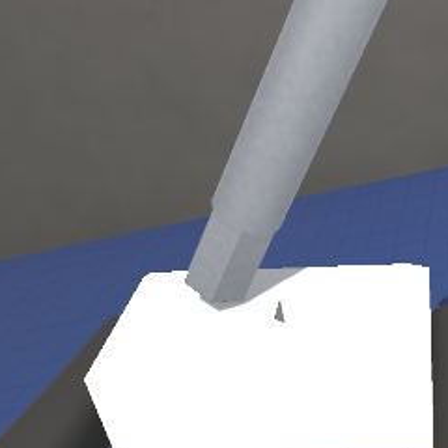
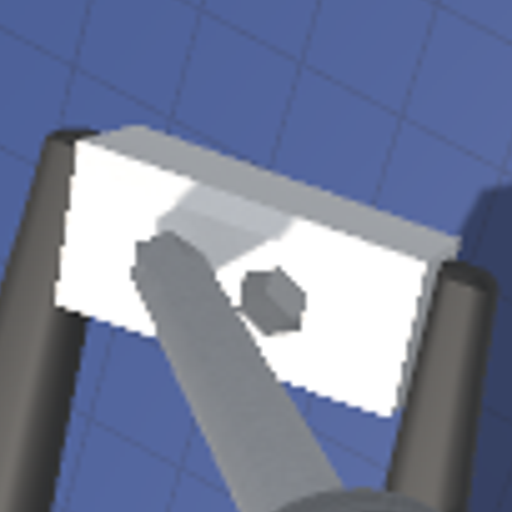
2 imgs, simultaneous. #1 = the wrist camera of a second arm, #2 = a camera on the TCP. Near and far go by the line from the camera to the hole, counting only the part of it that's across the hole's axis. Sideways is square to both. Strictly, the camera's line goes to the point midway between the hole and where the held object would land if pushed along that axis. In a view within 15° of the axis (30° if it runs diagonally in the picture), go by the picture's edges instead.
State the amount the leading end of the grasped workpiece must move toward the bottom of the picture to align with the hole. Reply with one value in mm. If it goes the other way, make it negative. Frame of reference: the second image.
7.7
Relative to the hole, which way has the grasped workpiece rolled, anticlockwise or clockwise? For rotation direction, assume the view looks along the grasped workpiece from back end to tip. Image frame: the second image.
Anticlockwise
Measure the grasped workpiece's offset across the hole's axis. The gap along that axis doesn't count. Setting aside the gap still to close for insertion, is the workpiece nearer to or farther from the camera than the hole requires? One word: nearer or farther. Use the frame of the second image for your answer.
farther
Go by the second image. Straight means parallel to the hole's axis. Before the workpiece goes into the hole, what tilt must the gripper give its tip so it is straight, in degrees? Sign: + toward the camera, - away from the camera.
+25°
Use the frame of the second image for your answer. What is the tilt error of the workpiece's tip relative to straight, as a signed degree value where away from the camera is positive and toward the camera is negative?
+25°
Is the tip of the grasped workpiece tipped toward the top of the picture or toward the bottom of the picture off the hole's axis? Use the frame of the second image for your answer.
Up
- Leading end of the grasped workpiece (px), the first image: (215, 285)
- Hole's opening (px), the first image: (306, 302)
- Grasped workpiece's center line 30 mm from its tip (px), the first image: (323, 40)
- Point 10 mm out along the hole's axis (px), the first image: (293, 225)
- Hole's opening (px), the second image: (270, 303)
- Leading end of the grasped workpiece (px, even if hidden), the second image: (166, 265)
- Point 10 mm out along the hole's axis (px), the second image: (232, 324)
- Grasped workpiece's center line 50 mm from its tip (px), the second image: (254, 429)
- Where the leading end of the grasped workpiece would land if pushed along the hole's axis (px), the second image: (174, 261)
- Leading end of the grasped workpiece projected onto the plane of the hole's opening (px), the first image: (218, 299)
